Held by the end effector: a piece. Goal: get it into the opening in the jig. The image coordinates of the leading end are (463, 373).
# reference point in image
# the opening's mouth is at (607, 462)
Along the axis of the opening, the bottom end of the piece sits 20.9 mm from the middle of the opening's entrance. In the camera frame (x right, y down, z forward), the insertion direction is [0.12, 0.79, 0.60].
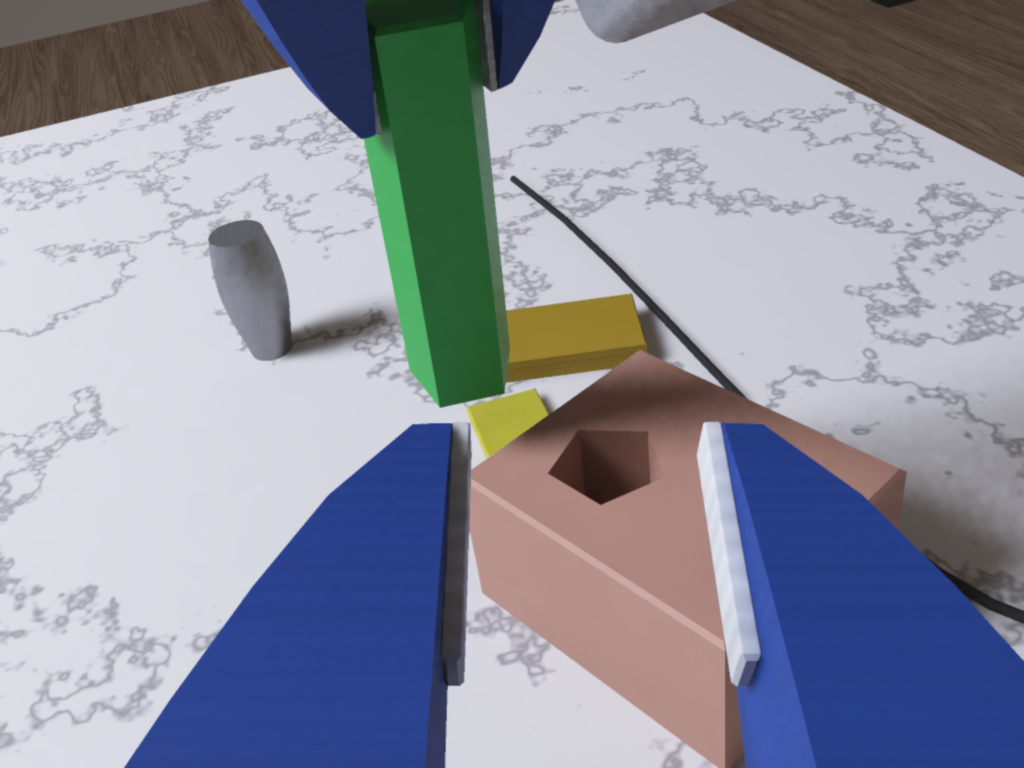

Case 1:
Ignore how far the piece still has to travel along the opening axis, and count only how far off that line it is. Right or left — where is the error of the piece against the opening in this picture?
Left
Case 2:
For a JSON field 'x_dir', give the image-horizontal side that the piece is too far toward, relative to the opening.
left
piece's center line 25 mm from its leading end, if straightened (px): (450, 302)
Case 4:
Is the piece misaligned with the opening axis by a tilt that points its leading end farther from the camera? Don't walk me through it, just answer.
yes
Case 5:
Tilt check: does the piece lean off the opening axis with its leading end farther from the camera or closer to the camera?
farther
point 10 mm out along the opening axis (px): (605, 435)
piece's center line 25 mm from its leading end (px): (454, 309)
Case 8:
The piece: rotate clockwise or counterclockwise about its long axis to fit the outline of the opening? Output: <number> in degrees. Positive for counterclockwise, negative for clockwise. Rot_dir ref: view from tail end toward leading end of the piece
13
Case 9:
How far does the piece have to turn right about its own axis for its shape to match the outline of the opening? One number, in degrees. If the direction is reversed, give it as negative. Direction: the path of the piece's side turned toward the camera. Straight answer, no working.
13
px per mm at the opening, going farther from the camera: 2.3
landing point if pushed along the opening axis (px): (473, 428)
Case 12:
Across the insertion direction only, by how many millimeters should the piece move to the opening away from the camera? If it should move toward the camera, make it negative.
-24.2 mm
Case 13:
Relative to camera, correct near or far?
Near
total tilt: 8 degrees
